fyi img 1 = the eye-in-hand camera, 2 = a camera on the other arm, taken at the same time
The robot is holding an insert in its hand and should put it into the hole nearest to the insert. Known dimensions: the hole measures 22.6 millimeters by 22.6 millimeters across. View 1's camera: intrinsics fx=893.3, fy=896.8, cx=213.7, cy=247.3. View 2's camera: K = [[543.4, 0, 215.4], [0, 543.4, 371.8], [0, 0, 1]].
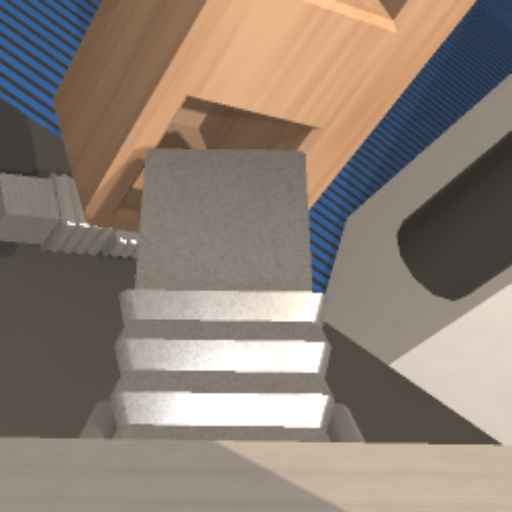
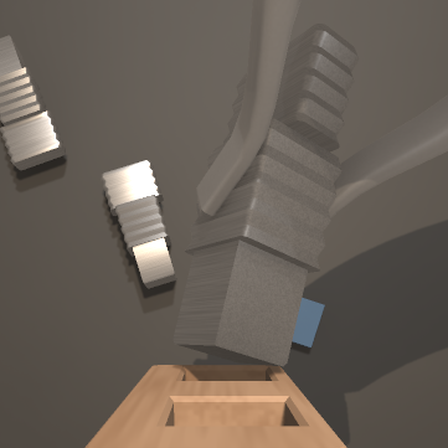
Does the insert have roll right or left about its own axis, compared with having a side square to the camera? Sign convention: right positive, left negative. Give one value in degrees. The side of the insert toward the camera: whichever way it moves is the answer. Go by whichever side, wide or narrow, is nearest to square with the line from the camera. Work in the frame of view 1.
0

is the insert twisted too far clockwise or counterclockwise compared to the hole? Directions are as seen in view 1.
counterclockwise

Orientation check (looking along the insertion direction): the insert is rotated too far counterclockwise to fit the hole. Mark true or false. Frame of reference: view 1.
True

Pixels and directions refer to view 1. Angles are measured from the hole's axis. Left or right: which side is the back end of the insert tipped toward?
Left

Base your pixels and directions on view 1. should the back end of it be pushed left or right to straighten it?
right
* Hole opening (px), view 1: [217, 173]
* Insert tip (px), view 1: [224, 195]
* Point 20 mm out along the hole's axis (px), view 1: [259, 274]
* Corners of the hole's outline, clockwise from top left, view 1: [189, 102], [315, 132], [241, 232], [120, 213]
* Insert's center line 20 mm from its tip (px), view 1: [223, 312]
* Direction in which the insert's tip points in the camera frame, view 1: [0.02, -0.83, 0.56]
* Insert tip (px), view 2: [227, 355]
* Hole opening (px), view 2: [226, 372]
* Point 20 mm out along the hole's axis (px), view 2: [226, 295]
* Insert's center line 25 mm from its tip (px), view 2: [249, 263]
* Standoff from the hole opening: 5 mm
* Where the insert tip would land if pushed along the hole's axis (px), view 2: [227, 372]
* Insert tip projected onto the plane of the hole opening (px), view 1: [215, 173]

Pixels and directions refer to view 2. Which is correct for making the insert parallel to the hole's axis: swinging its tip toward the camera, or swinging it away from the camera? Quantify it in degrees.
13° away

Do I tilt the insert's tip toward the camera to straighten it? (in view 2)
No.
